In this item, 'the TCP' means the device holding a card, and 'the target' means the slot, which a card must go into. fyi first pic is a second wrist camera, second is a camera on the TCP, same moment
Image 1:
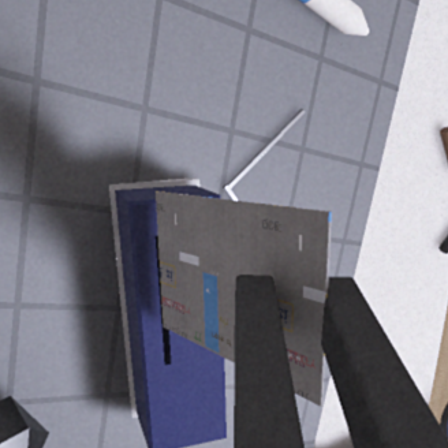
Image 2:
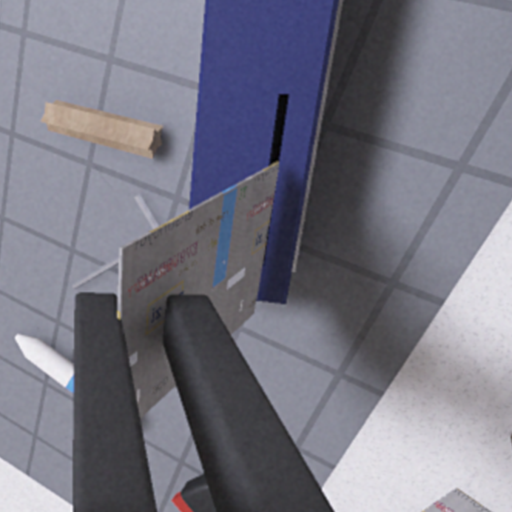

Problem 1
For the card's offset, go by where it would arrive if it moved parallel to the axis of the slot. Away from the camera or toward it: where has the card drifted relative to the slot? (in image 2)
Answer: Away from it
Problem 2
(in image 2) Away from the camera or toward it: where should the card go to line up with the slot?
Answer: Toward it
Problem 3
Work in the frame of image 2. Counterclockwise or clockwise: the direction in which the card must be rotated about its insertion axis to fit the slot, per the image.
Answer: counterclockwise
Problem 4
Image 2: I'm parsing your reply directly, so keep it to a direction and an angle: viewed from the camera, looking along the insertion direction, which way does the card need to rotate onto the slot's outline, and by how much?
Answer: counterclockwise 2°
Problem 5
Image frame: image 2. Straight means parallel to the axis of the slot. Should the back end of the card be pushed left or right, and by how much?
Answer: Right, 19°
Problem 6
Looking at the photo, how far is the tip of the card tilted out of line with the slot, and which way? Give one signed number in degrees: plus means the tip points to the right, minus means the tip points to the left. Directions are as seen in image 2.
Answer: 19°
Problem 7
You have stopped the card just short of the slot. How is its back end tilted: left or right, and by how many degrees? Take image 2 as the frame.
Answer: Left, 19°
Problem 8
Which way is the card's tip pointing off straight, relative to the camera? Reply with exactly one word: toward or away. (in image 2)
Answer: toward
